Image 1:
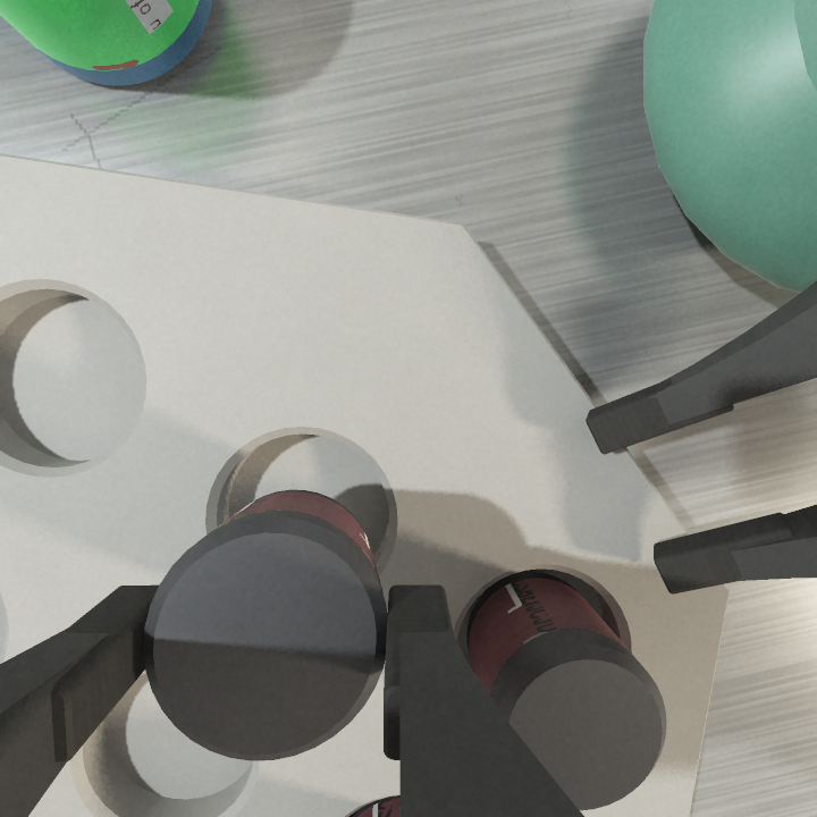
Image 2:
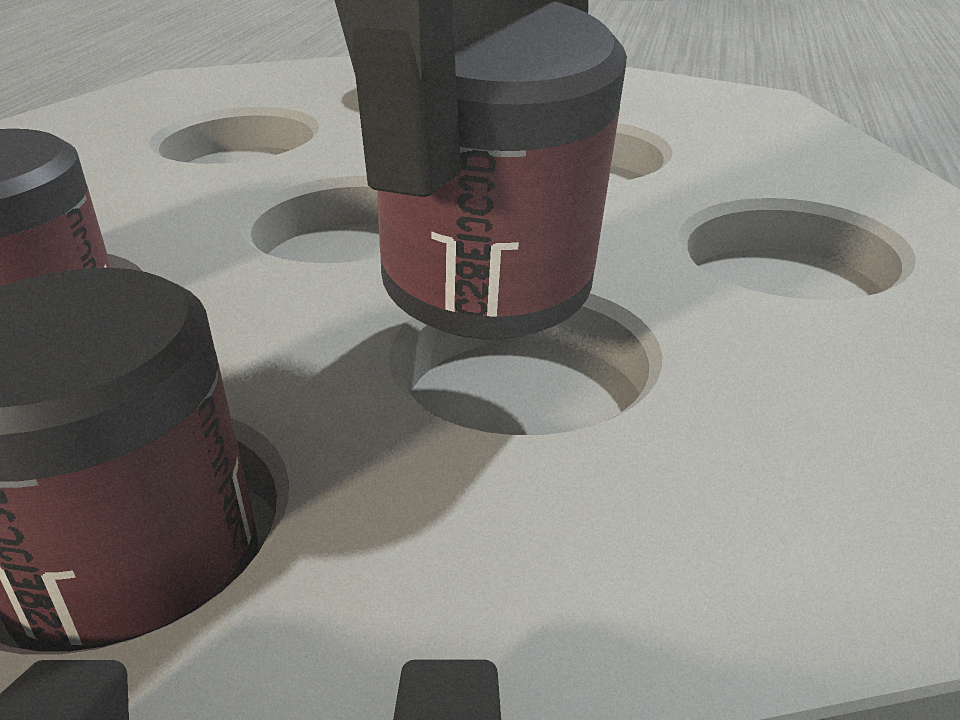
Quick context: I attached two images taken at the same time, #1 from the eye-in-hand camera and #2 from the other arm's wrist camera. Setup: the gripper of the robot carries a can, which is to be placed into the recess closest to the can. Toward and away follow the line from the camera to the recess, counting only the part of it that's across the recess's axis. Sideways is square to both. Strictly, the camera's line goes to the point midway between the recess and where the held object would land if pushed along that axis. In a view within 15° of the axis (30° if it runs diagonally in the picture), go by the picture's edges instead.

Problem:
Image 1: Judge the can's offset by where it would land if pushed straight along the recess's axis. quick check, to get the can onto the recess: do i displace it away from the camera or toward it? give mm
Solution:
toward the camera, 6 mm

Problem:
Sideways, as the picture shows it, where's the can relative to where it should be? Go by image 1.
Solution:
Too far right

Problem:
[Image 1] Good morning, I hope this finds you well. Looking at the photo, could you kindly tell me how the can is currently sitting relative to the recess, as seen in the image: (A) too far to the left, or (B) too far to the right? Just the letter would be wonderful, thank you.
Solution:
B

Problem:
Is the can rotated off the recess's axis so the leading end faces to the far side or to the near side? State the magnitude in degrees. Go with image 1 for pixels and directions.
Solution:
8.4° to the far side
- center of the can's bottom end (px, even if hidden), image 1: [294, 567]
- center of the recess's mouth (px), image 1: [302, 521]
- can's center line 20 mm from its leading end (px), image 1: [284, 595]
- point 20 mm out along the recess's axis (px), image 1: [285, 549]
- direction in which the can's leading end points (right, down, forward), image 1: [-0.13, 0.05, 0.99]
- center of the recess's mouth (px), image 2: [524, 350]
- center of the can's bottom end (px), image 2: [486, 280]
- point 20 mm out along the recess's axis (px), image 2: [524, 245]
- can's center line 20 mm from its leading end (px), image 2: [492, 173]
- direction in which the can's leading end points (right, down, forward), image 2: [-0.04, 0.75, 0.66]
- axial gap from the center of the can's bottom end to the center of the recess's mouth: 12 mm
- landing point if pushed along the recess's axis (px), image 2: [488, 342]
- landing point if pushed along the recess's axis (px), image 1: [303, 549]
